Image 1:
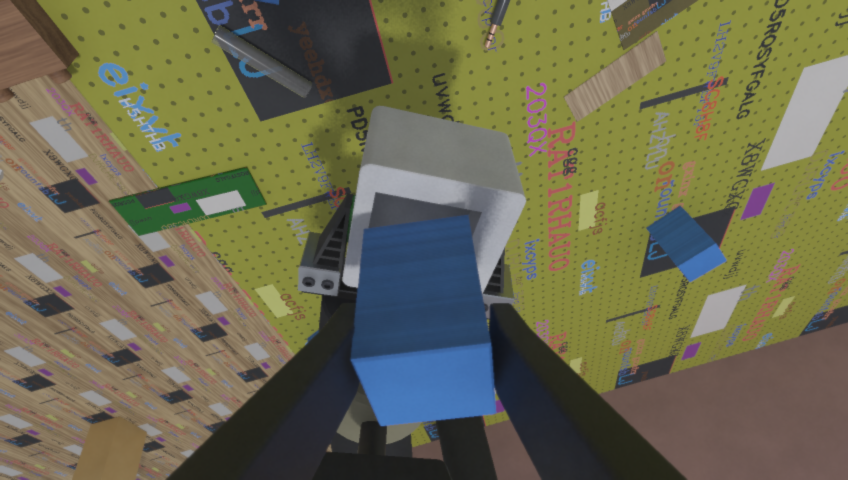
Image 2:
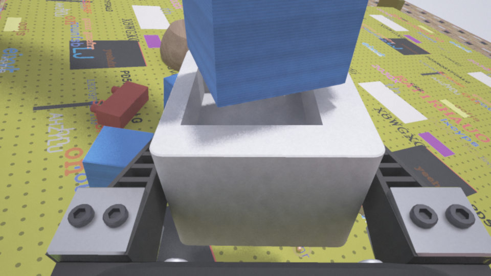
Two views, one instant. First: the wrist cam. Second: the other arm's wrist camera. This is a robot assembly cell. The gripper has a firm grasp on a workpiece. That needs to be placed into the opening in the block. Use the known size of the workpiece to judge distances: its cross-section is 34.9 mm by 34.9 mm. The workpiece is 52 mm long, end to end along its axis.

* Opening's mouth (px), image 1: x=417, y=242
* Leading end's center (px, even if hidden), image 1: x=423, y=258
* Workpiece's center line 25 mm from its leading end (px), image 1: x=425, y=312
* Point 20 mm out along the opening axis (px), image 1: x=417, y=281
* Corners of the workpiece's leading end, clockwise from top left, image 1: x=366, y=228, x=466, y=215, x=473, y=283, x=386, y=294
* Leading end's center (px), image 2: x=259, y=65
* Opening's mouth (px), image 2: x=251, y=87
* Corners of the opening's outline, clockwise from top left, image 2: x=200, y=59, x=304, y=58, x=323, y=125, x=180, y=125
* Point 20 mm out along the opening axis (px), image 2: x=251, y=21
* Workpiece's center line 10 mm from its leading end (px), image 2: x=260, y=31
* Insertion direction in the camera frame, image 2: [0.02, 0.74, 0.67]
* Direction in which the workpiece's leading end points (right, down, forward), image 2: [-0.02, 0.75, 0.66]
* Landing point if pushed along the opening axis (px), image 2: x=258, y=87
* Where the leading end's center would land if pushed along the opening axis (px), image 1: x=423, y=243

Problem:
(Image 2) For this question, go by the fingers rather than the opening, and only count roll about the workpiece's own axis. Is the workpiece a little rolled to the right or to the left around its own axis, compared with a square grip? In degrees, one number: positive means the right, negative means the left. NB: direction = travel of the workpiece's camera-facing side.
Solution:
+8

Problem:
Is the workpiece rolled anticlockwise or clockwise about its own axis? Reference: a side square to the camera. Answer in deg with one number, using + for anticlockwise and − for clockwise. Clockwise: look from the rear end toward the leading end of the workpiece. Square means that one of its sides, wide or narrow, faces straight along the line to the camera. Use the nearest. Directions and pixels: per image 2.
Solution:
+23

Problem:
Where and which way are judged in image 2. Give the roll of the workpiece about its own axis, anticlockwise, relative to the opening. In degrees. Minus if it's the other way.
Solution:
+21

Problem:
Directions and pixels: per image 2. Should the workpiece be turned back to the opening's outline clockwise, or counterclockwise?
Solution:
clockwise

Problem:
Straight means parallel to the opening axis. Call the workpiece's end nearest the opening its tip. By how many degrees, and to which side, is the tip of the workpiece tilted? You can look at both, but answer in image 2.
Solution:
2° to the left

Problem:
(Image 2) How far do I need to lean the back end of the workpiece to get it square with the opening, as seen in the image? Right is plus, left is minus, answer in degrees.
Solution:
-2°
